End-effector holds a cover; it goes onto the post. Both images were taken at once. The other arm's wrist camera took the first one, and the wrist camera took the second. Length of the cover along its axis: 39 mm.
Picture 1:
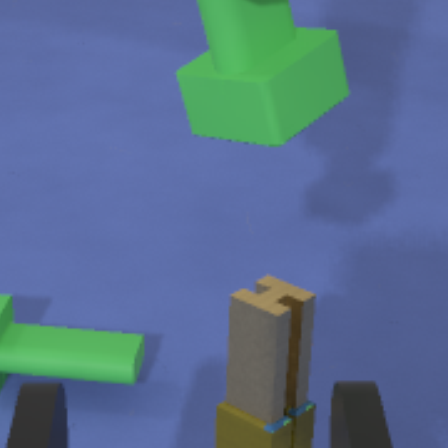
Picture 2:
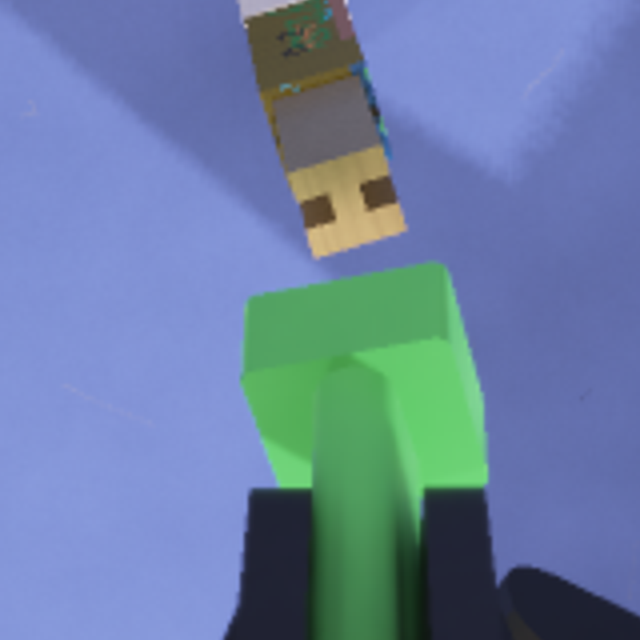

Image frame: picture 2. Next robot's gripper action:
Swing the cover's rear end 9 degrees right and 13 degrees towards the camera, pivoting on its leading end. Shift the cover 1.8 mm right and 0.8 mm towards the camera. Then guide it straight on.
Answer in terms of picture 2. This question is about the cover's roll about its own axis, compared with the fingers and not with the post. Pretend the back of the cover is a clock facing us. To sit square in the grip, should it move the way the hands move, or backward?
It should move the way the hands move, 13°.
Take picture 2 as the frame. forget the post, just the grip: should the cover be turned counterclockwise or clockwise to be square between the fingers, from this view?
clockwise
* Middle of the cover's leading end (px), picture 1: x=270, y=114
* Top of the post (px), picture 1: x=273, y=294
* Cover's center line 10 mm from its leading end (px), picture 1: x=255, y=48
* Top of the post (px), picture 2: x=347, y=202
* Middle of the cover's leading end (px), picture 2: x=366, y=351
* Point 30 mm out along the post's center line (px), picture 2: x=387, y=346
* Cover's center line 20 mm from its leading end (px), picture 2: x=367, y=526
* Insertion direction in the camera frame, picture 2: [-0.11, -0.48, 0.87]
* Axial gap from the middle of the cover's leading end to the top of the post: 28.6 mm
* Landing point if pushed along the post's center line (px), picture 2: x=331, y=214
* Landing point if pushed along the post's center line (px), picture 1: x=260, y=292
